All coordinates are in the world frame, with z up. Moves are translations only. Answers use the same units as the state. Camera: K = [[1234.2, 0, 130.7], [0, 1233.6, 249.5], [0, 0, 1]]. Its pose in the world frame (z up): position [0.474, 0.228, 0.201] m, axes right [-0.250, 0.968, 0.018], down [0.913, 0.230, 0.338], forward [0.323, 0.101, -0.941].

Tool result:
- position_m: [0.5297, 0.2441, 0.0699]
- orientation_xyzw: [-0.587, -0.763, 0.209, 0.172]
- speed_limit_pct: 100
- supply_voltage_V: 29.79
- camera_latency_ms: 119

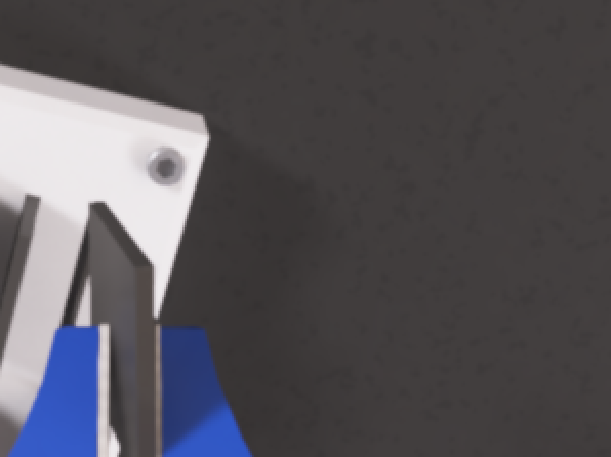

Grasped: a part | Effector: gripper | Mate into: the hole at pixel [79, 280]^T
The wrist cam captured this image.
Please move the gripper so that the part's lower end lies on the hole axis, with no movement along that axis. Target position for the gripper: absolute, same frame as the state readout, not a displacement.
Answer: [0.5433, 0.2441, 0.0699]
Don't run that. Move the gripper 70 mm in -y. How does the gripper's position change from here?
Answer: [0.0000, -0.0700, 0.0000]
